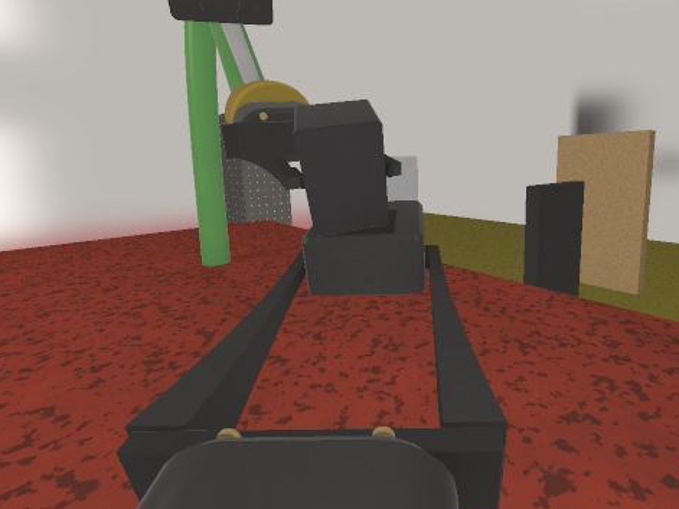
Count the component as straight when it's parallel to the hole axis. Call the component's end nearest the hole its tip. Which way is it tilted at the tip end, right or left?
right
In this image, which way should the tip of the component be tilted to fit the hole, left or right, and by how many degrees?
Left, 2 degrees
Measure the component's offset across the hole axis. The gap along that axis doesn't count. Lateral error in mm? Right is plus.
-6 mm
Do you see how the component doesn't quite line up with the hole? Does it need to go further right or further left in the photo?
It needs to go further right.
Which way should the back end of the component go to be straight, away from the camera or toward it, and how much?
Away from the camera, 13 degrees.
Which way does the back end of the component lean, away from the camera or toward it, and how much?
Toward the camera, 13 degrees.
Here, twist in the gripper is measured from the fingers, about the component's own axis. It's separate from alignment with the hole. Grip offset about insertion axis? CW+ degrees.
+14°
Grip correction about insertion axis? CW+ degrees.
-14°
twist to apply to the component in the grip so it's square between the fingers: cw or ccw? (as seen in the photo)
ccw
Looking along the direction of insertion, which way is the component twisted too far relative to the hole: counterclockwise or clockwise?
counterclockwise
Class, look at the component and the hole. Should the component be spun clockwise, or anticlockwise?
clockwise
